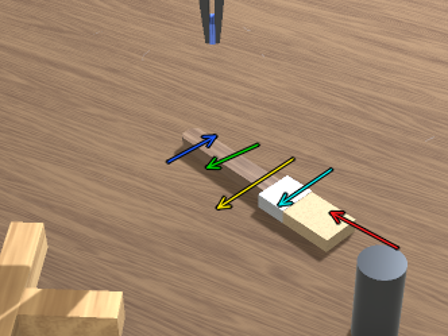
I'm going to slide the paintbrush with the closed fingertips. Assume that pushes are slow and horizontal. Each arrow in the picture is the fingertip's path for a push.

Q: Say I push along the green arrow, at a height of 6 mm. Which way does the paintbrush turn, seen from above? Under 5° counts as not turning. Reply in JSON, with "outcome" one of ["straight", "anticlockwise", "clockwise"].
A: {"outcome": "anticlockwise"}
